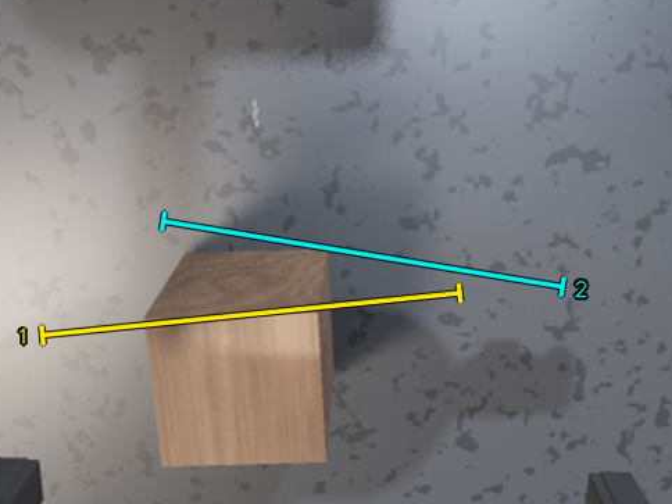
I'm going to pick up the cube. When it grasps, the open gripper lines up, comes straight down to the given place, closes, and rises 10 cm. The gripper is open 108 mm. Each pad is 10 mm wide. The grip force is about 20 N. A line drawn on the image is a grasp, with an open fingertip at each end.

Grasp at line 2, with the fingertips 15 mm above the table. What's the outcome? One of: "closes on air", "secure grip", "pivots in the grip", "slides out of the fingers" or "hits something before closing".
closes on air
